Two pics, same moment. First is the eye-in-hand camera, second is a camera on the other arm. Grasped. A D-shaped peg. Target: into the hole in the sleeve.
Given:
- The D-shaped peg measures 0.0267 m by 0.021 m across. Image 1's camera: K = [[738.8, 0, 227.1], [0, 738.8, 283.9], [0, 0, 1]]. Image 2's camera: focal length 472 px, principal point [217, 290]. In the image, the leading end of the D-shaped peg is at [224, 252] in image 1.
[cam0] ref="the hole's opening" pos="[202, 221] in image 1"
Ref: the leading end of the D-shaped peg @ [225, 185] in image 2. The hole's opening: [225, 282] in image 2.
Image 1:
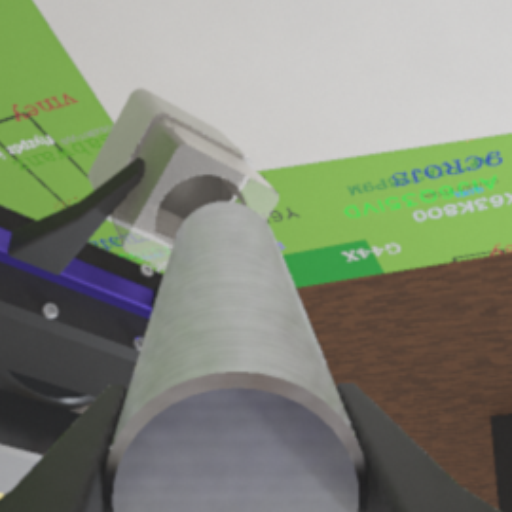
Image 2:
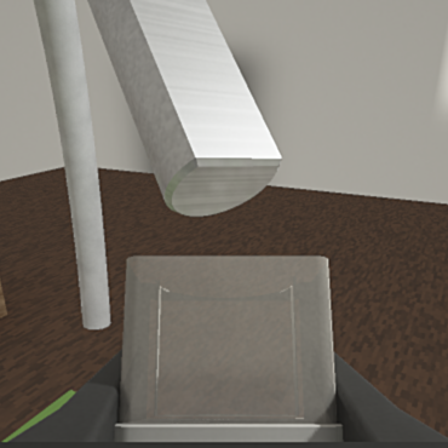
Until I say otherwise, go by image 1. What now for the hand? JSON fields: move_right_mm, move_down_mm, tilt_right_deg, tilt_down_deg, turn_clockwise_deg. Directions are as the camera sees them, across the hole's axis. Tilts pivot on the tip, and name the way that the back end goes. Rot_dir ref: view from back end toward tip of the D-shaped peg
{"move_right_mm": 0.0, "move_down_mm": -0.1, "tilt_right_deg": 16, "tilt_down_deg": 13, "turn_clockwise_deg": 30}

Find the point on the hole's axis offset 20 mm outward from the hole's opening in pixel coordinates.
[223, 250]

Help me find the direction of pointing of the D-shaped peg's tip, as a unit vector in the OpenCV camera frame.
[-0.01, -0.25, 0.97]

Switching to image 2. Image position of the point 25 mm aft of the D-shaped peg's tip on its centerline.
[186, 93]

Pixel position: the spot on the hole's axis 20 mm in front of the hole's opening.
[225, 191]

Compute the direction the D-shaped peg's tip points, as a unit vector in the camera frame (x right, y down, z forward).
[0.36, 0.89, -0.27]

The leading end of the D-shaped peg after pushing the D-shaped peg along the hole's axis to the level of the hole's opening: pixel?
[226, 282]

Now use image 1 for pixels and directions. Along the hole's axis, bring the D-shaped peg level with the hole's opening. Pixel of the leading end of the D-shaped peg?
[202, 221]

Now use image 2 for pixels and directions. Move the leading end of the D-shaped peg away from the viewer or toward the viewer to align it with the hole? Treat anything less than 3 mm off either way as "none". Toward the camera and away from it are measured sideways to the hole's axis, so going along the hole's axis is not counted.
none

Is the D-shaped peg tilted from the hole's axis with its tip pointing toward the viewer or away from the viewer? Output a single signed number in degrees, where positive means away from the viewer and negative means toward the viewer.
-3

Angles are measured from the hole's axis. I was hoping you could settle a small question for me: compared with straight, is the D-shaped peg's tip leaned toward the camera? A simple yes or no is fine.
Yes
